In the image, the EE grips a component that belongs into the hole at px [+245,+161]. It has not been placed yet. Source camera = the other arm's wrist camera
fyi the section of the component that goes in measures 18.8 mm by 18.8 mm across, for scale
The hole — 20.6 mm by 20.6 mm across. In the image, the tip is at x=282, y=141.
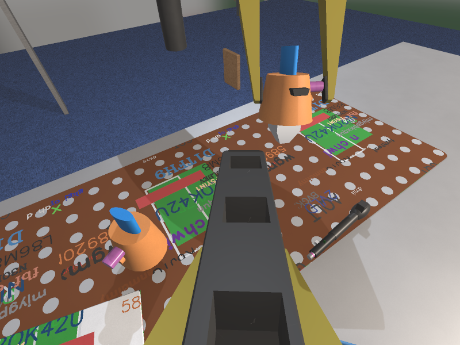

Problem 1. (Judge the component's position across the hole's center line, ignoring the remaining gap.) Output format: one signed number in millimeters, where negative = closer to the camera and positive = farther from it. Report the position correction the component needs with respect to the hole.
-42.2
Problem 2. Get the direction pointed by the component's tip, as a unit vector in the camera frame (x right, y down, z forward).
[0.02, 0.90, 0.43]
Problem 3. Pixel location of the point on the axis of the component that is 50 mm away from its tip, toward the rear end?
x=287, y=75
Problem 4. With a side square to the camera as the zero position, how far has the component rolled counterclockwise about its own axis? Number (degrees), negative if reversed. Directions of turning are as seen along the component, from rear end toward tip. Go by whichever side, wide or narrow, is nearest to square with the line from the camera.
25.3
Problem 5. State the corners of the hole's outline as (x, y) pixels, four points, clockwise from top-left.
x=230, y=155, x=259, y=155, x=261, y=168, x=228, y=168
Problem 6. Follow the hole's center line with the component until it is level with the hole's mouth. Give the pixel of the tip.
x=282, y=141
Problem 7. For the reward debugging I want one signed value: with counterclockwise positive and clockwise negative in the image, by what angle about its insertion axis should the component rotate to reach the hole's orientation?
-15.7°
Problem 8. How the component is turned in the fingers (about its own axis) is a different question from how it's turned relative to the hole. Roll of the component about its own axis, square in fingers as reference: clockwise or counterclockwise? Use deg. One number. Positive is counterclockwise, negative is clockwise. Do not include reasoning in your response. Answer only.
15.7
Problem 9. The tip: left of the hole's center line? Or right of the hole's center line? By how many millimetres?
Right, 26.1 mm
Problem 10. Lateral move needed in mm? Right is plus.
-26.1 mm
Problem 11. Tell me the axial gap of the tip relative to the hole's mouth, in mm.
0.1 mm
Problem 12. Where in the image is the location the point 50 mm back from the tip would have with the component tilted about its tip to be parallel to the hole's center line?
x=287, y=75
